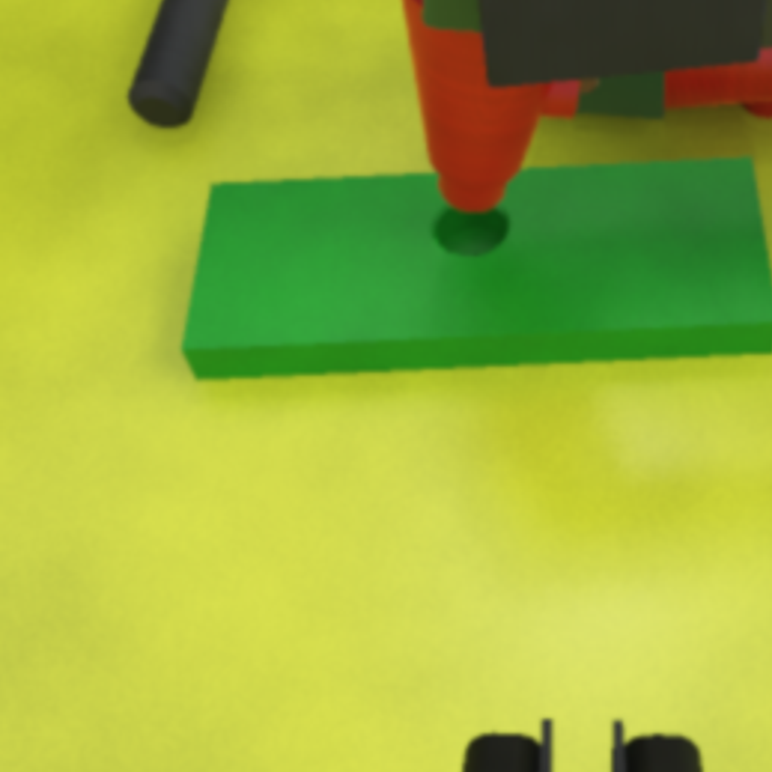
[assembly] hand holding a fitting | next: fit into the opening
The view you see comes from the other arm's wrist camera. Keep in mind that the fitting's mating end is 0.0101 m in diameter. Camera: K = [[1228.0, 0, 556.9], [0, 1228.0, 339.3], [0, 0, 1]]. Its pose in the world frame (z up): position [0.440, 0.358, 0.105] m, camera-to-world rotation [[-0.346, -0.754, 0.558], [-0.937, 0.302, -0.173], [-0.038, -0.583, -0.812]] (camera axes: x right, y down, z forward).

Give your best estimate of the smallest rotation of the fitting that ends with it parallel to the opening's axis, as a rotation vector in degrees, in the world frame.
[-9, 2, 0]
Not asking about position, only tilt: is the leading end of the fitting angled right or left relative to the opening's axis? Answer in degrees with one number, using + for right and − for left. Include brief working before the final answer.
Leading end at (471, 188)
20 mm back along its center line: (482, 87)
If it were straight, that would be at (458, 88)
The difference has a component of 24.2 px right
At about 7.29 px/mm, that's 24.2 / 7.29 = 3.3 mm
Its top leans asin(3.3 / 20) = 9° that way, so its leading end points left
Final answer: -9
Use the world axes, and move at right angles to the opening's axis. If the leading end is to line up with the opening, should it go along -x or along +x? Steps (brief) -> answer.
Move right ≈ -1.0 mm, along [-0.21, -0.98, 0.00]
Move farther from the camera ≈ 1.6 mm, along [0.98, -0.21, 0.00]
x: -1.0 × -0.21 + 1.6 × 0.98 = 1.8 mm
Final answer: +x
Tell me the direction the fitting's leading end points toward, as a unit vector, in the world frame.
[0.03, 0.16, -0.99]
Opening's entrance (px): (470, 225)
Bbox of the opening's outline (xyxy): [434, 198, 506, 253]
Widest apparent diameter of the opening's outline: 72 px
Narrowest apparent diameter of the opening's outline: 54 px
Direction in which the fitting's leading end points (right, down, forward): [-0.13, 0.60, 0.79]
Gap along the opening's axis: 10.1 mm
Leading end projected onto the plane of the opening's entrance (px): (478, 232)
